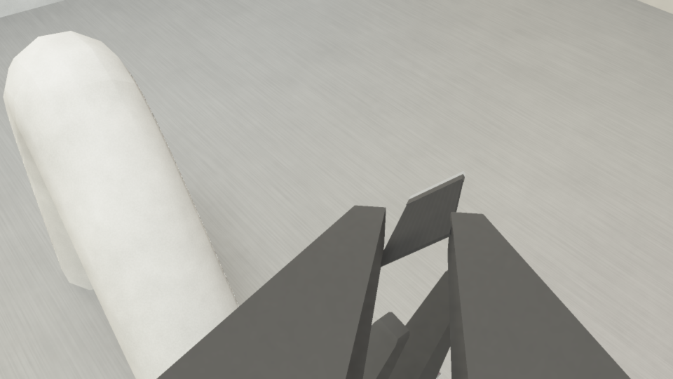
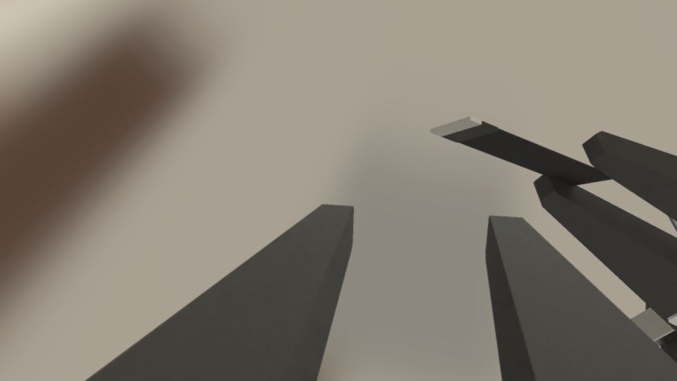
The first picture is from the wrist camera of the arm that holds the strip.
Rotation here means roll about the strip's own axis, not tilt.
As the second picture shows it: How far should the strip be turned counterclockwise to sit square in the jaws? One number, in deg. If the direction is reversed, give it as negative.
+31
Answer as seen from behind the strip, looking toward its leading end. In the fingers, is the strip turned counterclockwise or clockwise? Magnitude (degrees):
Counterclockwise, 31°
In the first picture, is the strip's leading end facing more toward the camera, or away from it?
Away
